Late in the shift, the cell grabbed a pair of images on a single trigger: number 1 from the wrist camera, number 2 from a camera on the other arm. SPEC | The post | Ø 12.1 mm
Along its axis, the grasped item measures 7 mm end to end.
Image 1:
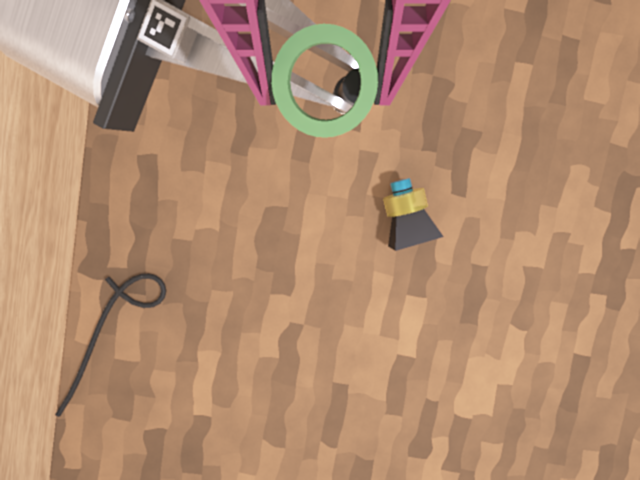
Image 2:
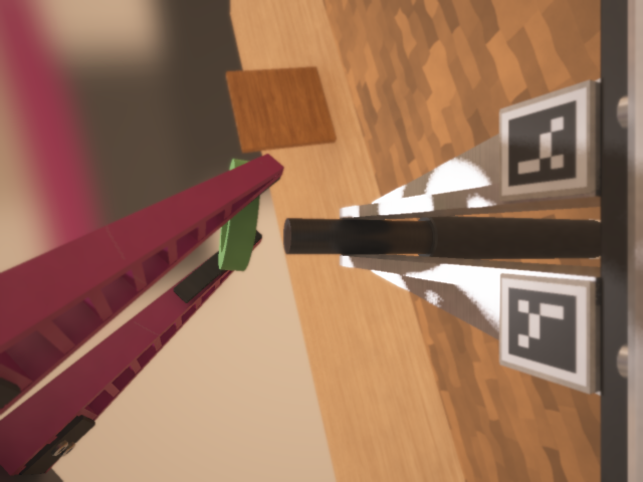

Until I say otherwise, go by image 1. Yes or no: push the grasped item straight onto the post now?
No. Tilt the grasped item's back end 3.2° right and 5.2° up in the image, pivoting on its leading end. Shift the grasped item 12.0 mm right. Then guide it straight on.
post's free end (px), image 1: (360, 86)
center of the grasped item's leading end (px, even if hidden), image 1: (325, 82)
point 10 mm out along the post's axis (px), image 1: (362, 84)
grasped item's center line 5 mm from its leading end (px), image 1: (324, 83)
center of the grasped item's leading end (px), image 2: (250, 217)
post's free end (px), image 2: (287, 236)
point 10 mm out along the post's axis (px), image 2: (256, 236)
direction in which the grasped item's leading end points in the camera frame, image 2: [0.95, 0.11, 0.29]
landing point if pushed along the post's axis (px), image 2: (294, 218)
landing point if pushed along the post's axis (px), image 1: (325, 85)
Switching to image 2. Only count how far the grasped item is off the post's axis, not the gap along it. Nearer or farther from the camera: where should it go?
farther
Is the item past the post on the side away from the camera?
No
